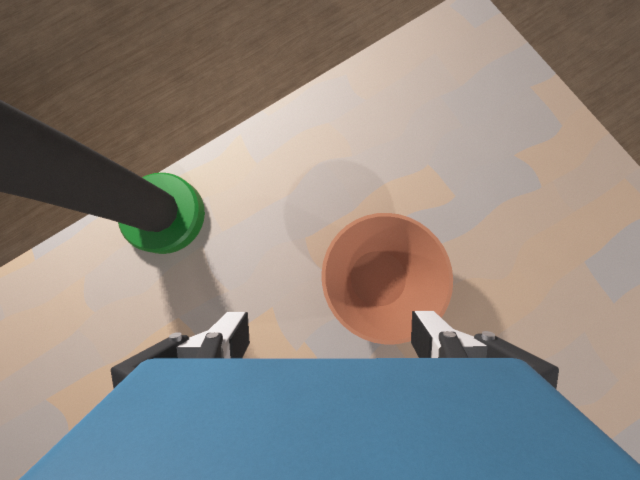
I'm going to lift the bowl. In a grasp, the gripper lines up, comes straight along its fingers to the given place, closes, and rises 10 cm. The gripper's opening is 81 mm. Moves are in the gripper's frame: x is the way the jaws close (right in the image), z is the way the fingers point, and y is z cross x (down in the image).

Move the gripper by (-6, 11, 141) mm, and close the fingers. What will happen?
It swings in the fingers, since they grip too far from its center of mass.
